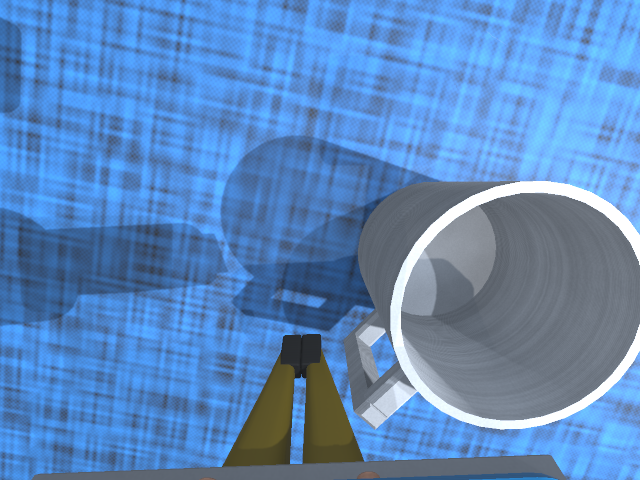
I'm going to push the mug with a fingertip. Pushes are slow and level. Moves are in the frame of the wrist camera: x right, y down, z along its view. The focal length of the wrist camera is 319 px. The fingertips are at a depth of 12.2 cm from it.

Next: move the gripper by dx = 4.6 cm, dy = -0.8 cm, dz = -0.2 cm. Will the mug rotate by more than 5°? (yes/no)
no

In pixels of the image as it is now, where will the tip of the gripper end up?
(424, 320)

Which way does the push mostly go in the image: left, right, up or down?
right

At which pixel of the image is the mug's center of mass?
(445, 278)

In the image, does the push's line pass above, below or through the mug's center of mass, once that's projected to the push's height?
Through it

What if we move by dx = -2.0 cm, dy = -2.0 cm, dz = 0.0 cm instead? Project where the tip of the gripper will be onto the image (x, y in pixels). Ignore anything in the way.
(249, 288)

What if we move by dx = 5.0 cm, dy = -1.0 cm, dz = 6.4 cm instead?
(393, 289)
